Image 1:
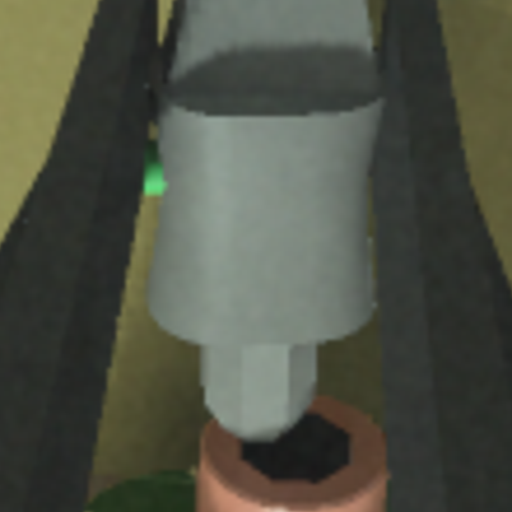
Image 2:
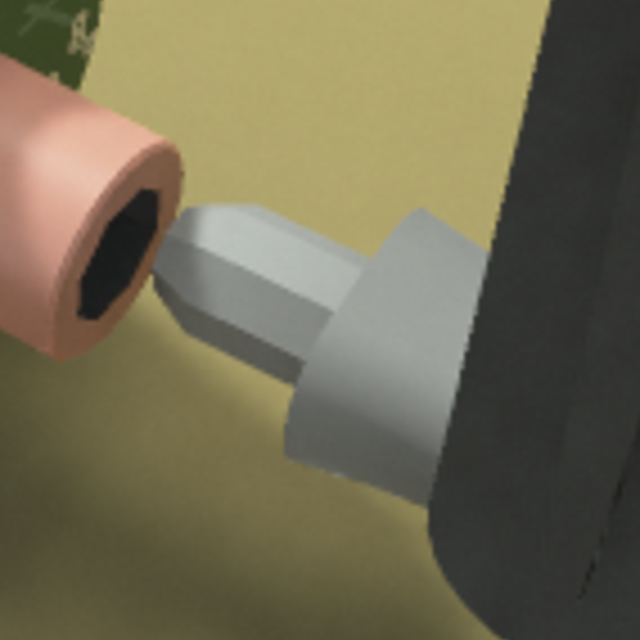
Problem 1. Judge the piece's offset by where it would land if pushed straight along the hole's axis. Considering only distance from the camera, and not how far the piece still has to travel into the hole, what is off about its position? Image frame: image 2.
It is too far from the camera
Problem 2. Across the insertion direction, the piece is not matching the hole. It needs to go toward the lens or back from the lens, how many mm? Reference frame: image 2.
Toward the lens, 2.7 mm.
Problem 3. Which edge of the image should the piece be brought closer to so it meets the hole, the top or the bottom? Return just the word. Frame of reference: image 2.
bottom
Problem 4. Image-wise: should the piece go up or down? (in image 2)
Down
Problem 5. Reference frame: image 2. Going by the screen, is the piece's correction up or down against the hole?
The correction is down on the screen.
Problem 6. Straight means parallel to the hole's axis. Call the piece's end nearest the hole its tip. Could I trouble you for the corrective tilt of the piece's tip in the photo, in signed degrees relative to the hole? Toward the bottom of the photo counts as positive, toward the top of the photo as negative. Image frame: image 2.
-2°
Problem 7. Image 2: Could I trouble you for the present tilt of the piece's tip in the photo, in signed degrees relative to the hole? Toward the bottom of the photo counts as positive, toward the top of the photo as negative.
+2°
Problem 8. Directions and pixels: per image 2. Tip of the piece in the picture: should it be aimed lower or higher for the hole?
higher
